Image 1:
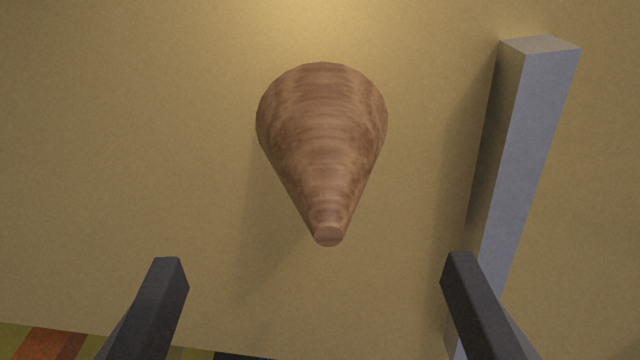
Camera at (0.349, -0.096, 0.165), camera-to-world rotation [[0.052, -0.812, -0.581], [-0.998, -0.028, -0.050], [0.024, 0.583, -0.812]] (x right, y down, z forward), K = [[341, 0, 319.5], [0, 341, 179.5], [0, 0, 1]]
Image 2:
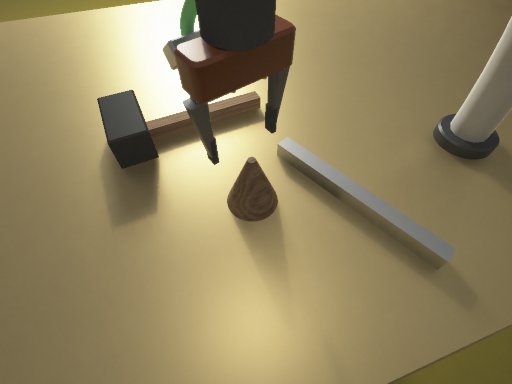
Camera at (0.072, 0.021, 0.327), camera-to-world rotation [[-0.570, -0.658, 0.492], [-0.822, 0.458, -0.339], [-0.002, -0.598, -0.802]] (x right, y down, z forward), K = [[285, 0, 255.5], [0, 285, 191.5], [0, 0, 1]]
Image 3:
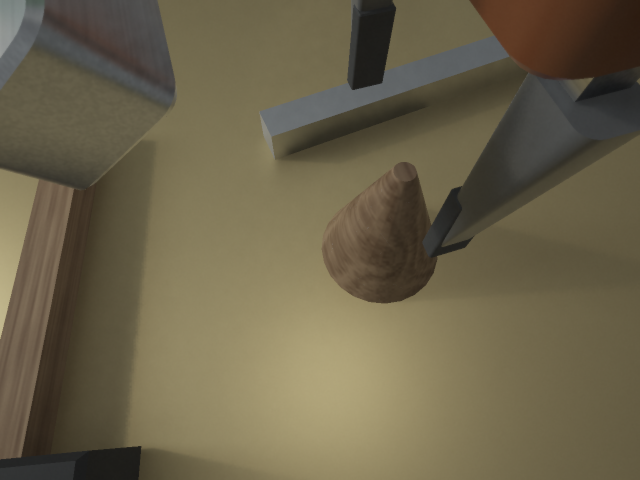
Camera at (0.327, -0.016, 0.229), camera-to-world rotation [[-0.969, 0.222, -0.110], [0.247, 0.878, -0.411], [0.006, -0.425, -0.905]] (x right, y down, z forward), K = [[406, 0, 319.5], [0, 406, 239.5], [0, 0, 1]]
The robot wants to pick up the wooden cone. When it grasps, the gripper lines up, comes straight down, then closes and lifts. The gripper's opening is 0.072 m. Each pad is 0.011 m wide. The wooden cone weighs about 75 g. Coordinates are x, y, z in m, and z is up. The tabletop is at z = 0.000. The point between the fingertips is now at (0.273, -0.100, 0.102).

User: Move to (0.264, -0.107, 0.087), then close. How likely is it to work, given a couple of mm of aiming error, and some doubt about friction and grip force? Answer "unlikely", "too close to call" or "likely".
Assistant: unlikely
